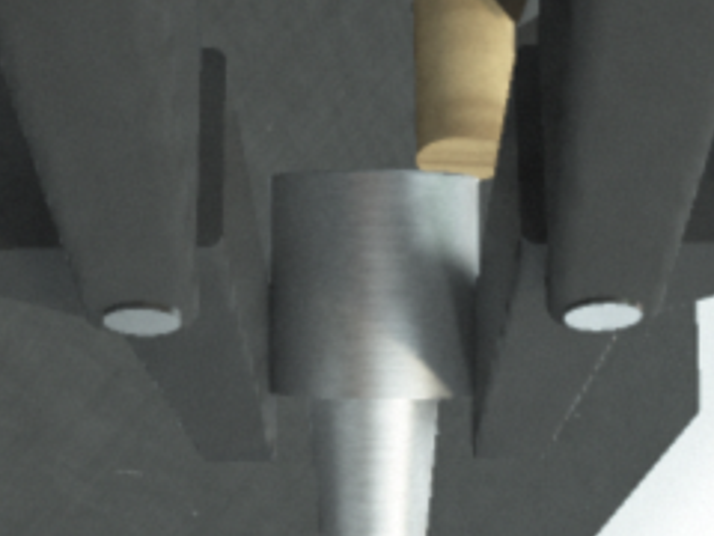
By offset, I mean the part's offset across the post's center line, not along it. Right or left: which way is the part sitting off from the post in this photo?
left
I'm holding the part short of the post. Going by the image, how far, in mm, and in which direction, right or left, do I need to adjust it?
8.1 mm, right
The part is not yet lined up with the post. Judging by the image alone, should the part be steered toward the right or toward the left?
Toward the right
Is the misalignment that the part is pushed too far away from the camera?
No
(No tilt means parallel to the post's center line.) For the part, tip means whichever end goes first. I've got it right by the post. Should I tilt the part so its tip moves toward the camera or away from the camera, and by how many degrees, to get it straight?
Tip away from the camera, 21°
